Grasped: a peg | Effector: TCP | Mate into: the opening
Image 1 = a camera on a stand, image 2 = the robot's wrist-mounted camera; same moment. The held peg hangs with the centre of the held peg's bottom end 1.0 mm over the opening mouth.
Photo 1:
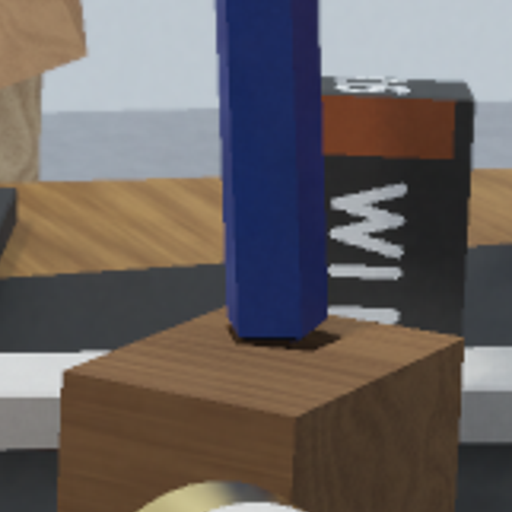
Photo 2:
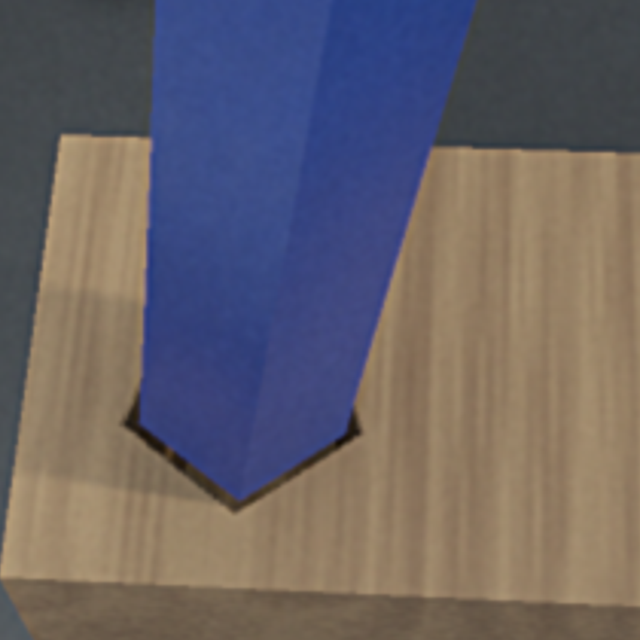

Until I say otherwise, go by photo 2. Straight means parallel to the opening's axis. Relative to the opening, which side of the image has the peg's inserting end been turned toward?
Left
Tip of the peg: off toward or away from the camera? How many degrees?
Away, 3°
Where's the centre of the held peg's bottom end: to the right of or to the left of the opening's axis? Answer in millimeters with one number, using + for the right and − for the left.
-0.2
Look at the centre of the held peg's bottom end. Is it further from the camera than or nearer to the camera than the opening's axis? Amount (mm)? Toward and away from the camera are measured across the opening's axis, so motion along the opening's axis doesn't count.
1.1 mm nearer
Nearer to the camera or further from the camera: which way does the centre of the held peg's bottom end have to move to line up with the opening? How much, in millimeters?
1.1 mm further
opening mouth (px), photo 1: (282, 335)
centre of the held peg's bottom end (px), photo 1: (275, 327)
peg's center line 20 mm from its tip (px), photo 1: (271, 197)
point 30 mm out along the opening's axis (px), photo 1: (291, 134)
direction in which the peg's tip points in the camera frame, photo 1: [0.08, 0.96, 0.26]
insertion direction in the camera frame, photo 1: [-0.02, 0.98, 0.18]
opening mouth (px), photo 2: (244, 392)
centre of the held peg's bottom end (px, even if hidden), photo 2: (243, 401)
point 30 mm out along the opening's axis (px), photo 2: (212, 198)
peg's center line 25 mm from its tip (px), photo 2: (267, 256)
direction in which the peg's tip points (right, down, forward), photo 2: [-0.09, 0.49, 0.87]
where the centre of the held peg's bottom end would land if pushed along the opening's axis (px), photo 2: (243, 406)
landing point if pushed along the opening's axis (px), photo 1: (275, 334)
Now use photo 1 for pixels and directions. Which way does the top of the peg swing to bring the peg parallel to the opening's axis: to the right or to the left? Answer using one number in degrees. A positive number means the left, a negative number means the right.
-4
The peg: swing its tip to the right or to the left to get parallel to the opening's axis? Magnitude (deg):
4 degrees left
